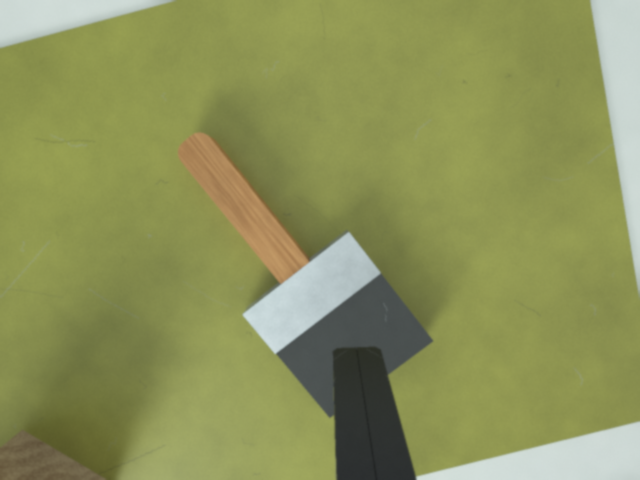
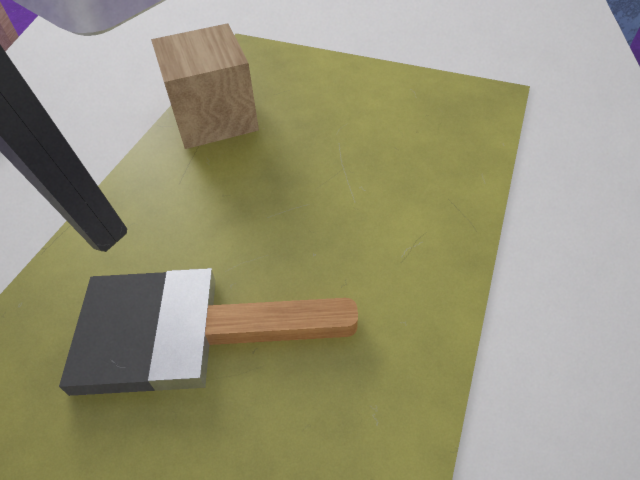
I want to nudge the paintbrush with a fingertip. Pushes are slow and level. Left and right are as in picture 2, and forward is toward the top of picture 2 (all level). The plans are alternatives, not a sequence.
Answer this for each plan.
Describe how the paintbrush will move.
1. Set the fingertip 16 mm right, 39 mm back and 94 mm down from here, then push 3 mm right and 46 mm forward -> It slides, and turns counterclockwise by about 20° (seen from above).
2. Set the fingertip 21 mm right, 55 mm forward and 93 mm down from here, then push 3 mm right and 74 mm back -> It slides, and turns clockwise by about 45° (seen from above).
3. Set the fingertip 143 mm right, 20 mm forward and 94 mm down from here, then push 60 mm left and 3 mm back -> It slides along with almost no turn.
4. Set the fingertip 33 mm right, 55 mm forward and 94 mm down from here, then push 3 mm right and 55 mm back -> It slides, and turns clockwise by about 25° (seen from above).
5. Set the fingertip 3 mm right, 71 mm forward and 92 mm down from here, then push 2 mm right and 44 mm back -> It slides along with almost no turn.
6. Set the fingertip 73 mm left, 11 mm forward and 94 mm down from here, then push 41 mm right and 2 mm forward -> It slides along with almost no turn.
